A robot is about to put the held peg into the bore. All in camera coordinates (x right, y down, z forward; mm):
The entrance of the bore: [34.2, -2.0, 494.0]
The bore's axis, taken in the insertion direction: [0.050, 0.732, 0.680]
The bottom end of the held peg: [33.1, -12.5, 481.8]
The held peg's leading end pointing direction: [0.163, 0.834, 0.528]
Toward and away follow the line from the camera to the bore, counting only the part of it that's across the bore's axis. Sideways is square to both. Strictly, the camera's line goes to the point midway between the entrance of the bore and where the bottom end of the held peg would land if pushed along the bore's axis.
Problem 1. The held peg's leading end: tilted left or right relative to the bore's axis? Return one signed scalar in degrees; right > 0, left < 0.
7.0
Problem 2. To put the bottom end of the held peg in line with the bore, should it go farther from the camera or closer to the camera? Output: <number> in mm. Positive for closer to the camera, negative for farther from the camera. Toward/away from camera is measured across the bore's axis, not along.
-1.8
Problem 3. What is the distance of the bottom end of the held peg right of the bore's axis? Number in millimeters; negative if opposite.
-0.1
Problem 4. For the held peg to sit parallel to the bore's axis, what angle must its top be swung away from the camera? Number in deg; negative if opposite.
-10.2
